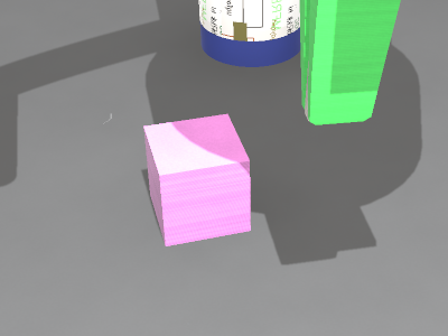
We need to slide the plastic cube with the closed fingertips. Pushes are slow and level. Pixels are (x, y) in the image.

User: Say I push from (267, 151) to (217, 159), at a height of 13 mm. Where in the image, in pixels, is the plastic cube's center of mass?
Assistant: (197, 178)

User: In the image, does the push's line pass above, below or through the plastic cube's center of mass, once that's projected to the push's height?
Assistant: Above it

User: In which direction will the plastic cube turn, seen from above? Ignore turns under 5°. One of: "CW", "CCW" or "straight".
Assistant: CCW
